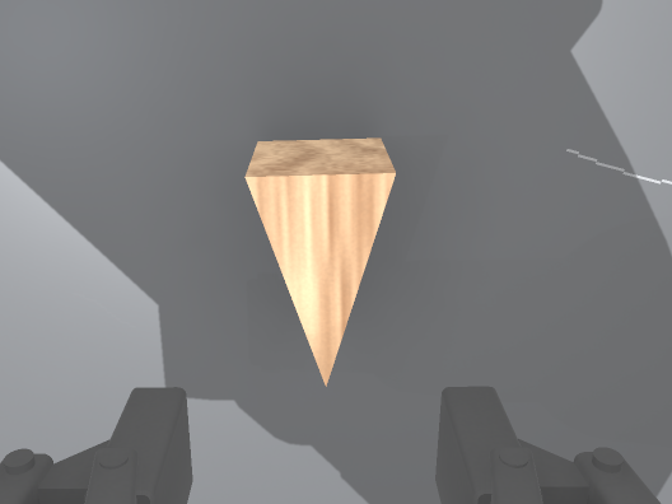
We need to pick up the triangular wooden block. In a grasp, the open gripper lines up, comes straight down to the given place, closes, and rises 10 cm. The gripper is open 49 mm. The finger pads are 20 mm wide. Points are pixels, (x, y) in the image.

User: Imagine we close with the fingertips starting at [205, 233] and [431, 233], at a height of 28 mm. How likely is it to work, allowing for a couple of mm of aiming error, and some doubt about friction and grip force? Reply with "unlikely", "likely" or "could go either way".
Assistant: likely
